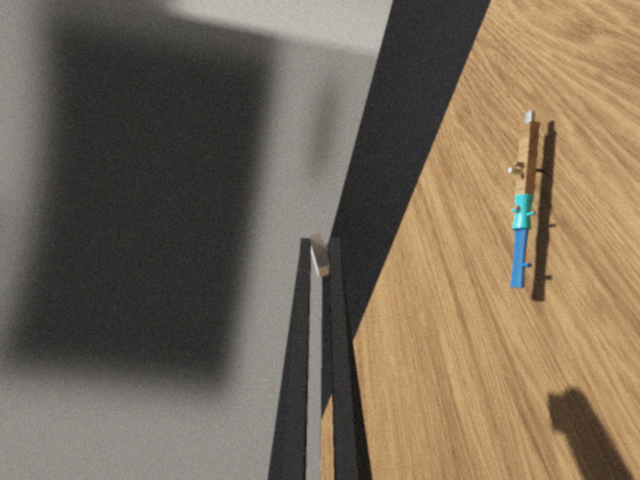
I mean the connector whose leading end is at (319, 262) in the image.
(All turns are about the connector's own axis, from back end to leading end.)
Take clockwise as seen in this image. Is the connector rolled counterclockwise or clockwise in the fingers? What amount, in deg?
Counterclockwise, 16°
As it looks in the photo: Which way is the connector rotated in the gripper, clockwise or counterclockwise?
Counterclockwise
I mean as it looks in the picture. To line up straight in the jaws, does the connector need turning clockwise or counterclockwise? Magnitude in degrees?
Clockwise, 16°
